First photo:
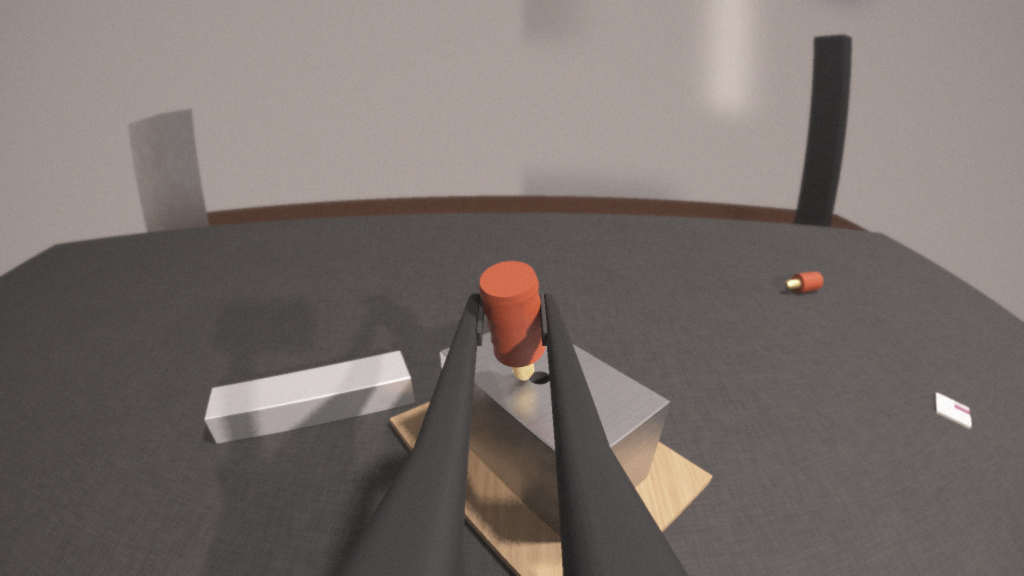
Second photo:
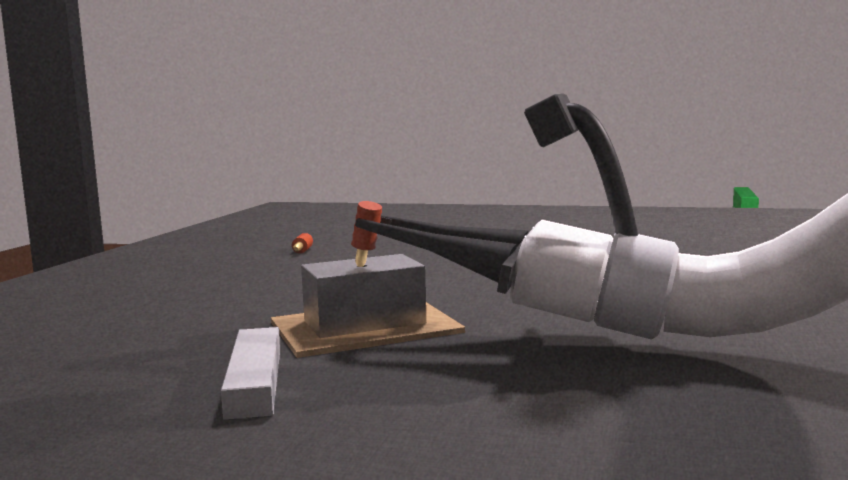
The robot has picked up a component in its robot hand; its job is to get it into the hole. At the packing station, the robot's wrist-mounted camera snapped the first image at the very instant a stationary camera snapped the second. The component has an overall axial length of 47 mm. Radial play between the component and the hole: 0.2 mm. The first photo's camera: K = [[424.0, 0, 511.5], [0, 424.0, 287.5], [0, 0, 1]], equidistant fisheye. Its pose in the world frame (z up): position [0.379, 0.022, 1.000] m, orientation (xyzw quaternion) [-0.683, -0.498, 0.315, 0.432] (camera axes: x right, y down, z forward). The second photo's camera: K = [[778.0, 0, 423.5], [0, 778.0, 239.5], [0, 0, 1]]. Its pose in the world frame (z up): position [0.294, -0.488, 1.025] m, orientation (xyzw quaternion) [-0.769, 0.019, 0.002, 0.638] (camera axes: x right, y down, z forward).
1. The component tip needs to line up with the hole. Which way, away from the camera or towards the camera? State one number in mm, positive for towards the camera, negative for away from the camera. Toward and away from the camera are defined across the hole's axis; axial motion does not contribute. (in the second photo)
-5.7
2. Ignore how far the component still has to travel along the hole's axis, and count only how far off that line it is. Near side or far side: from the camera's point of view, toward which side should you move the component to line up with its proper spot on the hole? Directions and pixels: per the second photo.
Far side
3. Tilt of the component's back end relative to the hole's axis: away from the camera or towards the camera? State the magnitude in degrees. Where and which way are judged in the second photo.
towards, 12°
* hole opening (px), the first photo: (539, 377)
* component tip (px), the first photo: (524, 375)
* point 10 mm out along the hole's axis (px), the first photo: (540, 356)
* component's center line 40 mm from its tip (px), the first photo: (510, 296)
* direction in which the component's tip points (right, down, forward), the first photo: [0.13, 0.76, 0.64]
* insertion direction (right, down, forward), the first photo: [0.00, 0.90, 0.43]
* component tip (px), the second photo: (359, 265)
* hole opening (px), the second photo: (361, 265)
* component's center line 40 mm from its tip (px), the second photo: (368, 214)
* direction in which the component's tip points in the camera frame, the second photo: [-0.19, 0.91, 0.37]
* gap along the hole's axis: 1.5 mm
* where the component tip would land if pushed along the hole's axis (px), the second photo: (359, 267)
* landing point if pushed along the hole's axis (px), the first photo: (524, 378)
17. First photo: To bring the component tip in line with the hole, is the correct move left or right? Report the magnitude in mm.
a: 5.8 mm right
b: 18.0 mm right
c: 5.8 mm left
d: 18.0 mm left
a
